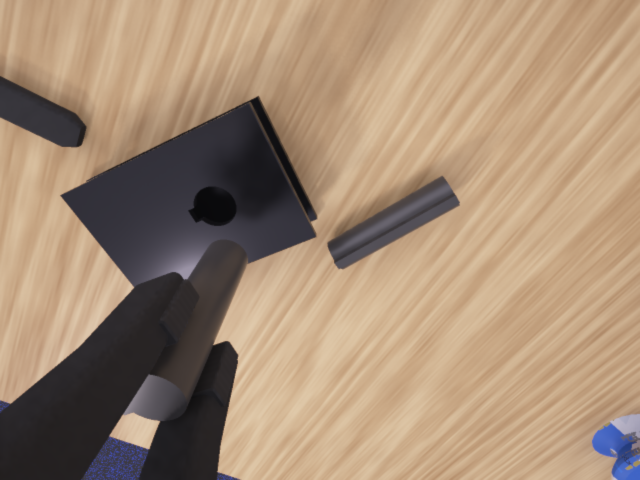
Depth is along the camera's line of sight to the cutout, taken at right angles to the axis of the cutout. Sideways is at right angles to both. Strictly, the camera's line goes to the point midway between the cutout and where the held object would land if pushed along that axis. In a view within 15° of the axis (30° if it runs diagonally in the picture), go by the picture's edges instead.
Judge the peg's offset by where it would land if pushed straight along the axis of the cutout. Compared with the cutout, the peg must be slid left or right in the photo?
Left

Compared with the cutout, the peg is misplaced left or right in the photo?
Right

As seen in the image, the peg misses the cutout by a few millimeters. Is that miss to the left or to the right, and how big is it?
To the right, 15.0 mm

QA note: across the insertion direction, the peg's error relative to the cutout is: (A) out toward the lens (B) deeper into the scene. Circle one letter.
B

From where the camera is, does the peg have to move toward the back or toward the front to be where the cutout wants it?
front

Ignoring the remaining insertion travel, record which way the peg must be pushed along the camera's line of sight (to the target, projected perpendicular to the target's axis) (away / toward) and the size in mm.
Toward, 3.4 mm

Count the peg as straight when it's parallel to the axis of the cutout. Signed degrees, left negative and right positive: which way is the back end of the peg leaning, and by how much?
-1.6°

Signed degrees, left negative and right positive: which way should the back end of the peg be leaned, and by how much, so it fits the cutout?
+1.6°

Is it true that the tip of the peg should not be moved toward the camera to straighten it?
Yes

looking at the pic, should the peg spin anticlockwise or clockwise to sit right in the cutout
clockwise

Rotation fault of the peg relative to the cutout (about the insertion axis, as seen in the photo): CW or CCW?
CCW

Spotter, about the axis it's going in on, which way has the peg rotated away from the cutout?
Counterclockwise
